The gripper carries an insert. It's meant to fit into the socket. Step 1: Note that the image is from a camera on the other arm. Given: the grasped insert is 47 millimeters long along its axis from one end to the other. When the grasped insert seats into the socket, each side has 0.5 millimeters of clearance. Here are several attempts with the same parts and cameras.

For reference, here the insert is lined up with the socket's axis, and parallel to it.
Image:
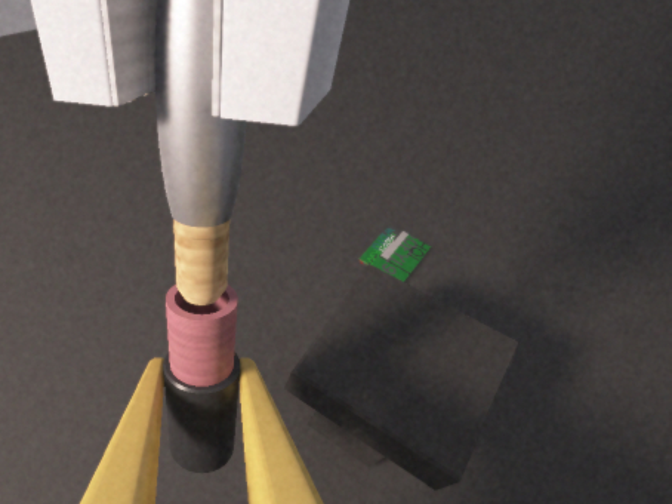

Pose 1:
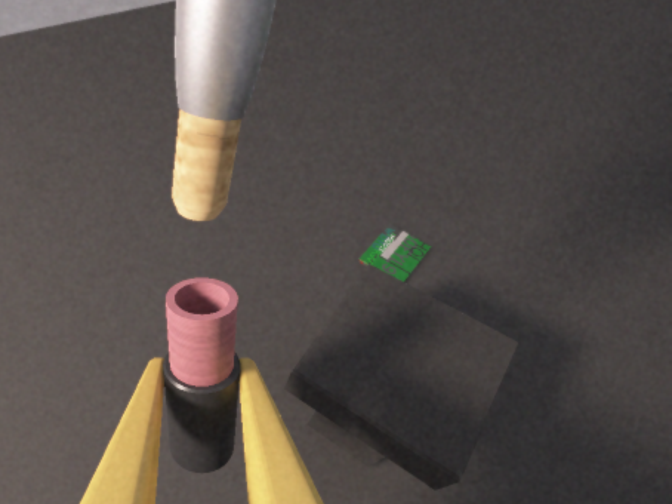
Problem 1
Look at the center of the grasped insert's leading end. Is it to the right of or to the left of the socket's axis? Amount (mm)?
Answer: Left, 1 mm
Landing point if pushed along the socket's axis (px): (198, 287)
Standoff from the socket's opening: 16 mm

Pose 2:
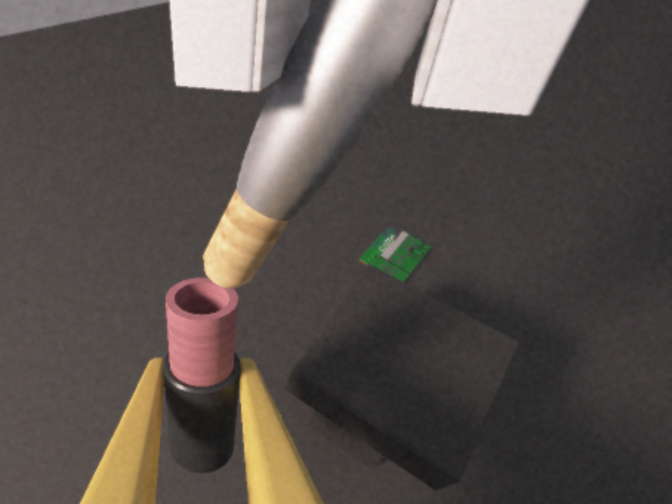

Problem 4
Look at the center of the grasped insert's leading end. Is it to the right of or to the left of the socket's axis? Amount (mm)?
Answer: Right, 4 mm
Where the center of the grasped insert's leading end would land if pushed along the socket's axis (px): (222, 303)
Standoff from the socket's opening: 7 mm

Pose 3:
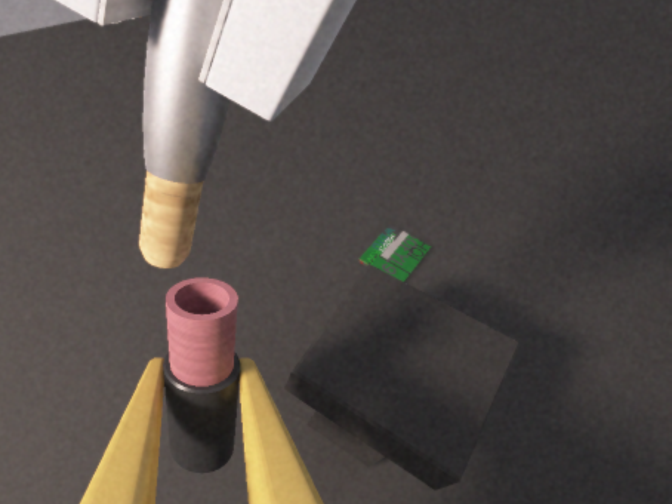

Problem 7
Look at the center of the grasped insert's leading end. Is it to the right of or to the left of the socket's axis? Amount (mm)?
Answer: Left, 7 mm
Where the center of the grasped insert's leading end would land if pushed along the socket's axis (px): (165, 288)
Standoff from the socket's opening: 7 mm

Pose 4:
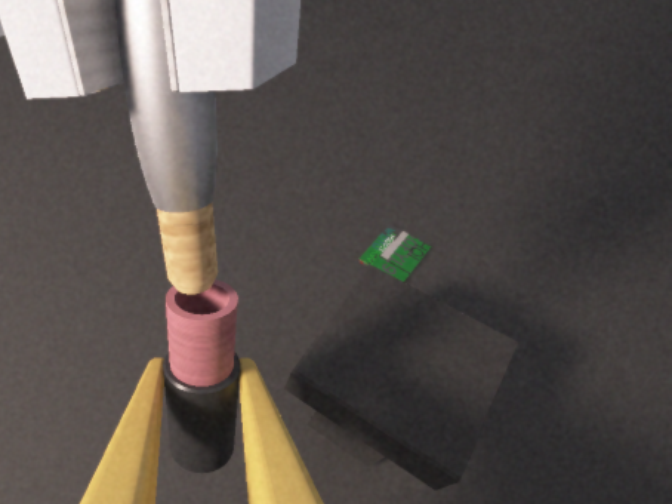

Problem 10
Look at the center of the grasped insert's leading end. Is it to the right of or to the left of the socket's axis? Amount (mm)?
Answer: Left, 1 mm
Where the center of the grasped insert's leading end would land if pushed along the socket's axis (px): (194, 293)
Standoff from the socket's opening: 2 mm
